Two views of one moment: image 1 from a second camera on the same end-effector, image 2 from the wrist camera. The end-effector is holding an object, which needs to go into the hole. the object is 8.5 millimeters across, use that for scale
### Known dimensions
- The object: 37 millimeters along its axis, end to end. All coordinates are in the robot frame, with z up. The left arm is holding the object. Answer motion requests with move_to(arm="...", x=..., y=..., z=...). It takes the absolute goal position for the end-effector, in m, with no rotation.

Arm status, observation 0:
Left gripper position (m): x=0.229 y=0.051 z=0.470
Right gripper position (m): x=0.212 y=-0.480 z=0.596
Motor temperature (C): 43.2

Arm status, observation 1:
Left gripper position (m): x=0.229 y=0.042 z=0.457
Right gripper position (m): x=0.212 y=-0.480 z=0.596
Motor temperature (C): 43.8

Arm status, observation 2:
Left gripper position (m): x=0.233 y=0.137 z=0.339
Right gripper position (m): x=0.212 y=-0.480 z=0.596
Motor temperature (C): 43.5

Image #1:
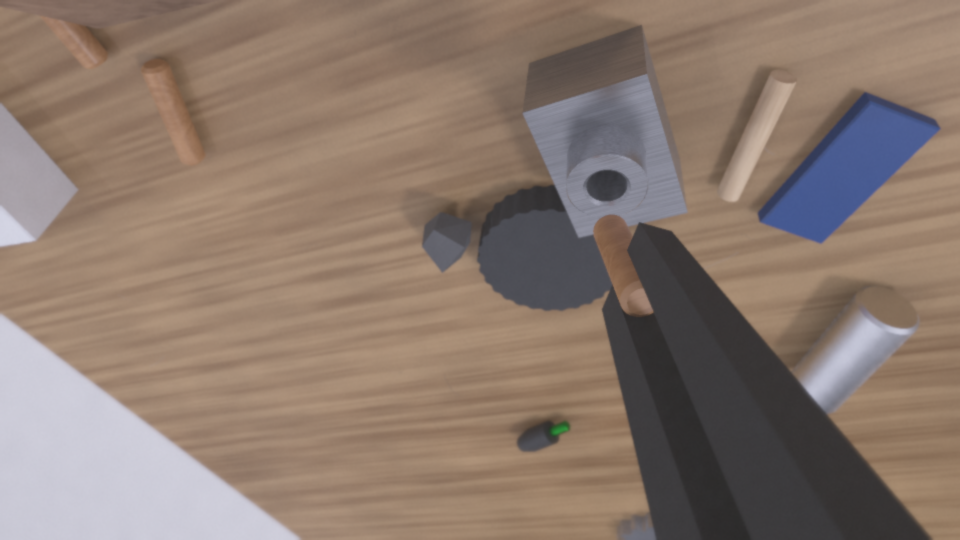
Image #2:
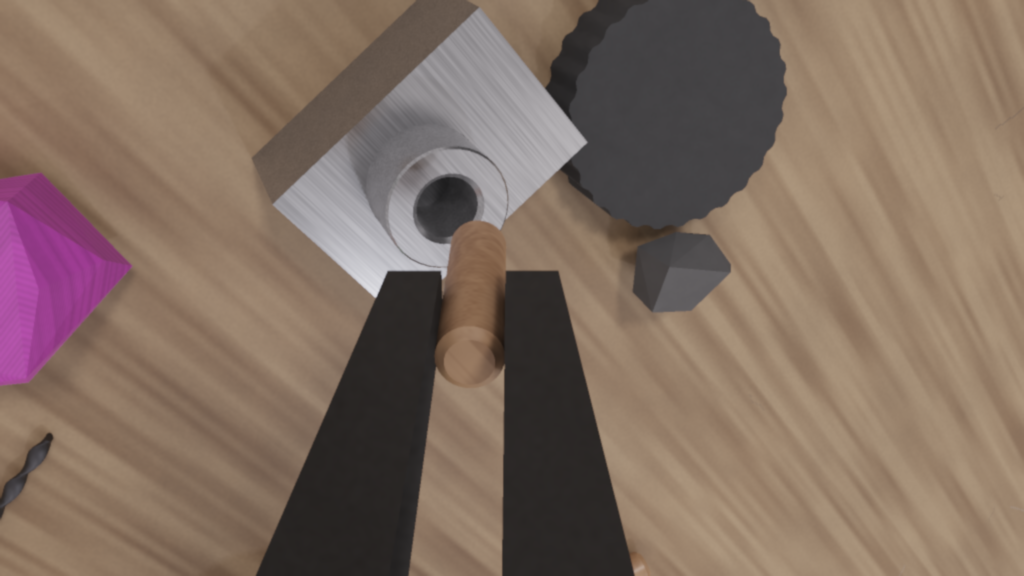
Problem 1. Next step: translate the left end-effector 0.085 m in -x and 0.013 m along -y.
move_to(arm="left", x=0.148, y=0.124, z=0.339)
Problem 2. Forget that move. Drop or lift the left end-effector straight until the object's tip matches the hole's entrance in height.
move_to(arm="left", x=0.233, y=0.137, z=0.323)
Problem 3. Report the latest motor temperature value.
43.5 C
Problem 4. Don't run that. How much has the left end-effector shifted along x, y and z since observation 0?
x=0.004 y=0.086 z=-0.131
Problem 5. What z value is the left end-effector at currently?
0.339
